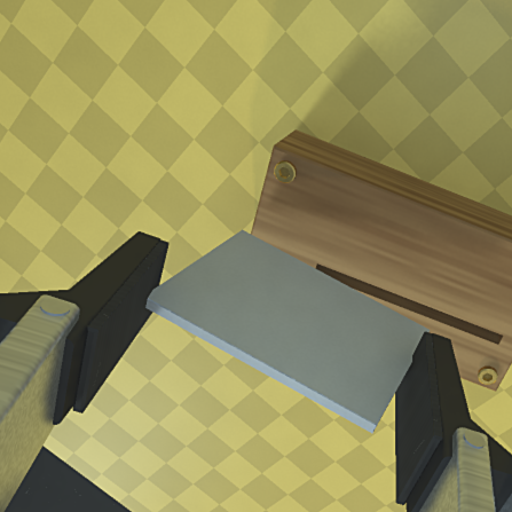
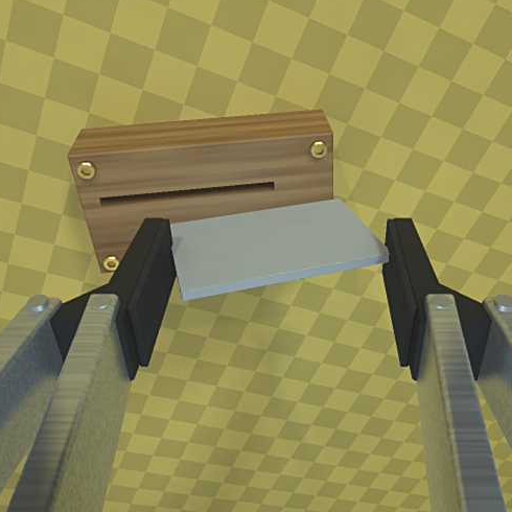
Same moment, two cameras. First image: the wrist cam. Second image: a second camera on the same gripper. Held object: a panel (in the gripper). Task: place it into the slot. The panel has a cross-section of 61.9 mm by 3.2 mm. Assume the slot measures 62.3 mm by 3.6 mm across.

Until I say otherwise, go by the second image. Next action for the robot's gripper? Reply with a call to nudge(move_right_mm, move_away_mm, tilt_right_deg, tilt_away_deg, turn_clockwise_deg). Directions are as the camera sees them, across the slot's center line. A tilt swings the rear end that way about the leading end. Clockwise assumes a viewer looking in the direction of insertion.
nudge(-24.0, -1.8, -10, 7, -2)
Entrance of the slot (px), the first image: [409, 304]
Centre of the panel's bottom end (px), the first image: [333, 283]
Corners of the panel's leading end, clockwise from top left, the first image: [242, 229], [430, 329], [426, 337], [240, 238]
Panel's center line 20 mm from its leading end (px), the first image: [302, 315]
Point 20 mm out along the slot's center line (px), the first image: [401, 336]
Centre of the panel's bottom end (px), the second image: [256, 214]
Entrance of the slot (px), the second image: [188, 193]
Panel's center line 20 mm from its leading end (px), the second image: [271, 239]
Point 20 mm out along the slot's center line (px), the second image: [185, 223]
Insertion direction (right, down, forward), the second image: [-0.13, -0.52, 0.84]
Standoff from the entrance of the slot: 12 mm
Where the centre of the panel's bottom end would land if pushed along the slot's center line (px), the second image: [254, 197]
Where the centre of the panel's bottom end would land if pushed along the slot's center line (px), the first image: [342, 266]

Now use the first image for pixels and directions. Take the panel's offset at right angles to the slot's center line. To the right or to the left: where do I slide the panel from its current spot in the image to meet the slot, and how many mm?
To the right, 24 mm

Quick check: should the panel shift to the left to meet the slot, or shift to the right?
It should shift to the right.
